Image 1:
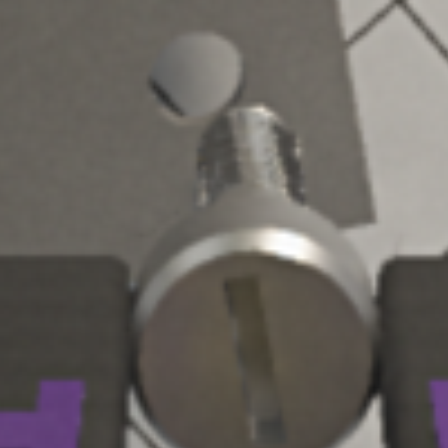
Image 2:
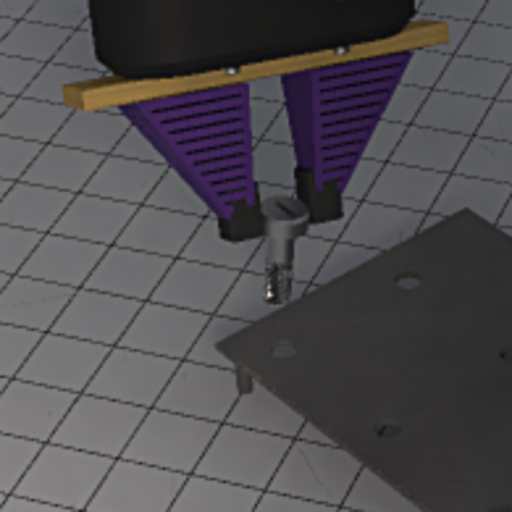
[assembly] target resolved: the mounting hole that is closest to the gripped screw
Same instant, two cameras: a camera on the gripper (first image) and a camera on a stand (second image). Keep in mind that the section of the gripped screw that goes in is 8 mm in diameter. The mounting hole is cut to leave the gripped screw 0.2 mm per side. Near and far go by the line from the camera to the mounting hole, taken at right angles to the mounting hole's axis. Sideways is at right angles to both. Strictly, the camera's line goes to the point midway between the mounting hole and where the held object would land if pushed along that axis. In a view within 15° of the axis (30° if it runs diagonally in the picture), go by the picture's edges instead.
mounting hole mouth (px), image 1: (197, 79)
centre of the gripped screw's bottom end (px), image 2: (277, 299)

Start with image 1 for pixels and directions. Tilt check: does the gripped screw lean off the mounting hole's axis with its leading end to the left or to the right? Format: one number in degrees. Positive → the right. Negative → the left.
+8.3

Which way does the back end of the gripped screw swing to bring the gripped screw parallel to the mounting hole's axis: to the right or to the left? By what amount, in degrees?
right, 8.3 degrees
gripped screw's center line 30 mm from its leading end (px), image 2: (283, 212)
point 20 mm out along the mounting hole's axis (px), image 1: (235, 168)
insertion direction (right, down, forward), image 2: [0.02, 0.76, 0.65]
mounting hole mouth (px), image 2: (284, 349)
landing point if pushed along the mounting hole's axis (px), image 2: (282, 351)
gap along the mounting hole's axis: 20 mm
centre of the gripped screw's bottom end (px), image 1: (248, 155)
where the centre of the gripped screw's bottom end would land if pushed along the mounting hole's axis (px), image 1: (209, 68)
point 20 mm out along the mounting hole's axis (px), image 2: (278, 296)

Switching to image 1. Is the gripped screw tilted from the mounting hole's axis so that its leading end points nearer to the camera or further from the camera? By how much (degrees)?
further, 3.6 degrees
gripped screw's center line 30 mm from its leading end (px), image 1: (254, 348)
